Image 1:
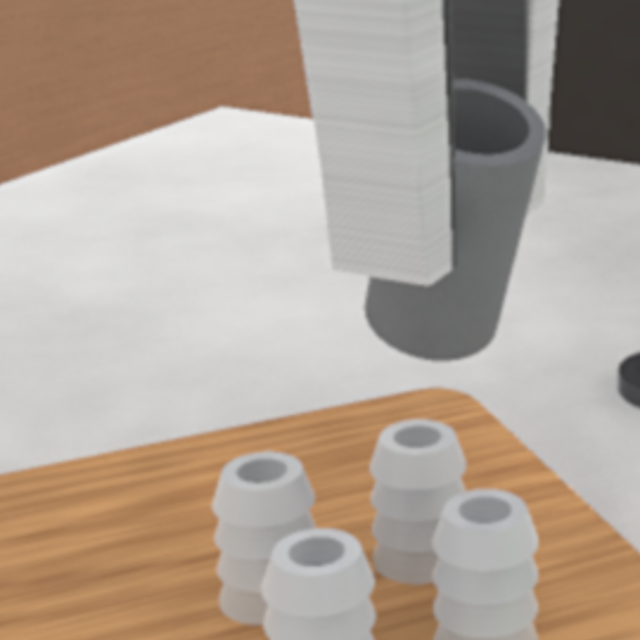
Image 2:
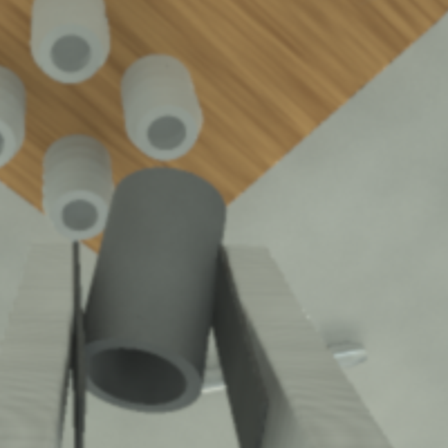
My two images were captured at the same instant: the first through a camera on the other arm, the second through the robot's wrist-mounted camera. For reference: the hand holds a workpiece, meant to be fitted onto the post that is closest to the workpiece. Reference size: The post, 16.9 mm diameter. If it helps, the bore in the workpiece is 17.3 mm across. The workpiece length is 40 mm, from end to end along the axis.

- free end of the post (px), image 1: [417, 436]
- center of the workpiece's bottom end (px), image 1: [431, 315]
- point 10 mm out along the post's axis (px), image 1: [416, 384]
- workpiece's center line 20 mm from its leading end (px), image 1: [451, 222]
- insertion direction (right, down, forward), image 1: [0.00, 0.95, 0.31]
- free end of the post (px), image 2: [166, 133]
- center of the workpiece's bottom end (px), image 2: [168, 206]
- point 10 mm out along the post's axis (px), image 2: [171, 155]
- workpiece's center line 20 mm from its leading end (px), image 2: [153, 286]
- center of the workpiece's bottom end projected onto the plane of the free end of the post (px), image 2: [157, 149]
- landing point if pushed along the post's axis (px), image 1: [433, 445]
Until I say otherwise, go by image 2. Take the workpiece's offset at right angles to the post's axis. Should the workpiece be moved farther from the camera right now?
No
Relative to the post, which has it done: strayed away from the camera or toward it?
away
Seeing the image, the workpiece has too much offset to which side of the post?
The left
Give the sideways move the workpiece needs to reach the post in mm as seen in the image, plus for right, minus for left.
+2.7 mm
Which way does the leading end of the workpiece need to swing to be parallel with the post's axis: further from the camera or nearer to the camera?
further
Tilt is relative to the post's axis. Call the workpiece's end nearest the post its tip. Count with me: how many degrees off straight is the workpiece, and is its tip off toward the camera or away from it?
14.3 degrees, toward the camera.
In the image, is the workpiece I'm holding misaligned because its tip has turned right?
Yes
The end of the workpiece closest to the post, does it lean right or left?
It leans right.
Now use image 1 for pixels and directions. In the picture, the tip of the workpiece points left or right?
left
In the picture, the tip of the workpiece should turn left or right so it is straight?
right
